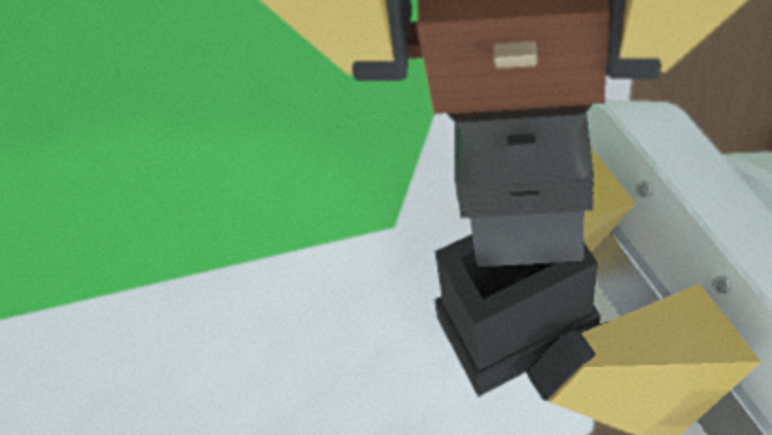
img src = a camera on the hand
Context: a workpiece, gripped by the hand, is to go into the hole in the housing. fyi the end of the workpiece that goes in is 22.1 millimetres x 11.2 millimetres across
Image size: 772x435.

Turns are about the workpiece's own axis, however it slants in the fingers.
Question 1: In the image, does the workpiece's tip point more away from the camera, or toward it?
away

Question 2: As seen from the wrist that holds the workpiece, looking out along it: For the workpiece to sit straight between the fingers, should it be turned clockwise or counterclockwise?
clockwise

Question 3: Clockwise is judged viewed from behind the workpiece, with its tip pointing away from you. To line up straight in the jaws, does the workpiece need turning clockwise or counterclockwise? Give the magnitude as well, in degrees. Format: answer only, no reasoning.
clockwise, 2.0°
